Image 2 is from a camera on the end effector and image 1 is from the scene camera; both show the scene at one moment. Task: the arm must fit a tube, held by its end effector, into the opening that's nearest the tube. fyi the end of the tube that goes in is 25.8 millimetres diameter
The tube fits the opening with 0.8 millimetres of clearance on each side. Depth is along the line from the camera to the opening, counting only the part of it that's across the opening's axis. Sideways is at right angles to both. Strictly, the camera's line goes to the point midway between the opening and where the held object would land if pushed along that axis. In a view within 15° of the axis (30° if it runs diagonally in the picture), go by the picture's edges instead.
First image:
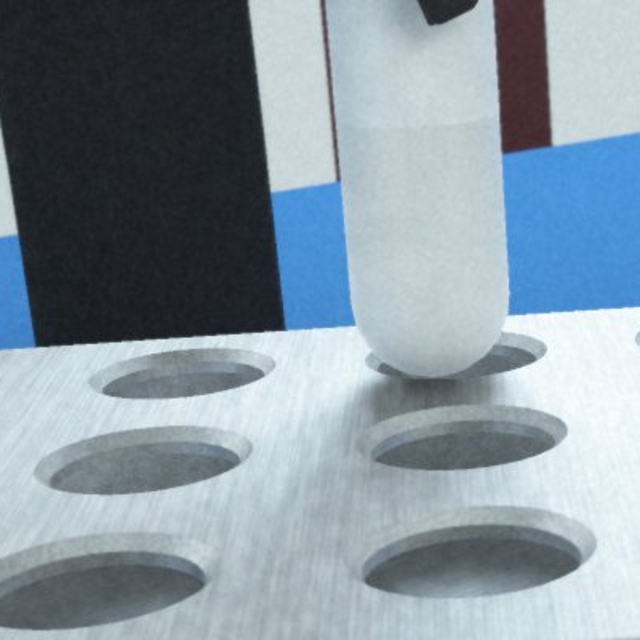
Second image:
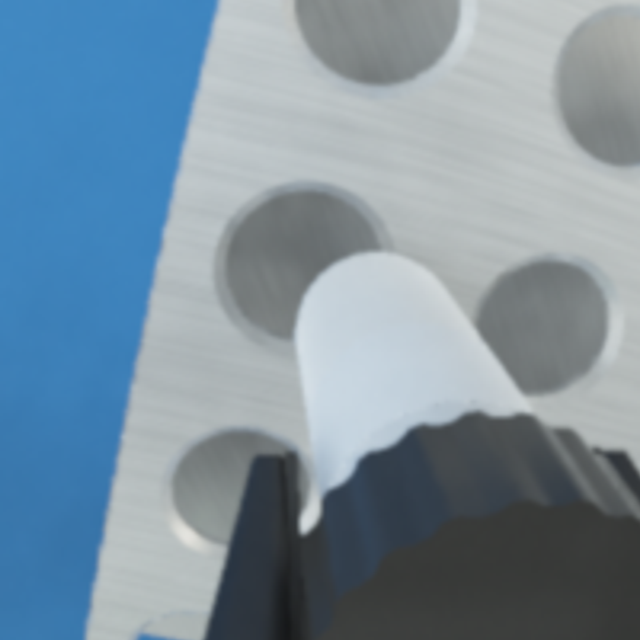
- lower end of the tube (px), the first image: (435, 373)
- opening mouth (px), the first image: (456, 353)
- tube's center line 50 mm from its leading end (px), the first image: (414, 66)
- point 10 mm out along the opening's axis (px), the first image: (452, 297)
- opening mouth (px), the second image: (305, 271)
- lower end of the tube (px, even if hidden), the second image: (366, 307)
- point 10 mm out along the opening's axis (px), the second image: (310, 290)
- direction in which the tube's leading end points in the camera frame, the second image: [-0.01, -0.42, 0.91]
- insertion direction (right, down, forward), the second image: [-0.02, -0.42, 0.91]
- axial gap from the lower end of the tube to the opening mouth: 0 mm
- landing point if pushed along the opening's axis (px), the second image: (366, 307)
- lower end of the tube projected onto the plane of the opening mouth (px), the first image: (435, 374)
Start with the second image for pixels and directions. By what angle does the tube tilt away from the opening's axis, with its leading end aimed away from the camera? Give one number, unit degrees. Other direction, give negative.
0.5
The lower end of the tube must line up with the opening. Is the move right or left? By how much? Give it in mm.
left, 8 mm
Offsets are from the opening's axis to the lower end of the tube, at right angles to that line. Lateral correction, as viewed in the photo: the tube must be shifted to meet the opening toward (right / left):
Left
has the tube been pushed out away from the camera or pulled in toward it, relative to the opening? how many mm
pushed out away from the camera, 10 mm
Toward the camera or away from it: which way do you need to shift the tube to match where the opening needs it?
Toward
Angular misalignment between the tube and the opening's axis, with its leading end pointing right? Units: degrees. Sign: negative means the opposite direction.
0.2
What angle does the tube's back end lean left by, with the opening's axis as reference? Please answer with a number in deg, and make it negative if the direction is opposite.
0.2
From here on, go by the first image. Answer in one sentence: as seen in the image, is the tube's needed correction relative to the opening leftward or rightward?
Its needed correction is rightward.
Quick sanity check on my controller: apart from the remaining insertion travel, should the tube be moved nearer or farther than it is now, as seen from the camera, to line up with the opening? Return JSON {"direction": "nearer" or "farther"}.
{"direction": "farther"}
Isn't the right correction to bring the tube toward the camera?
No
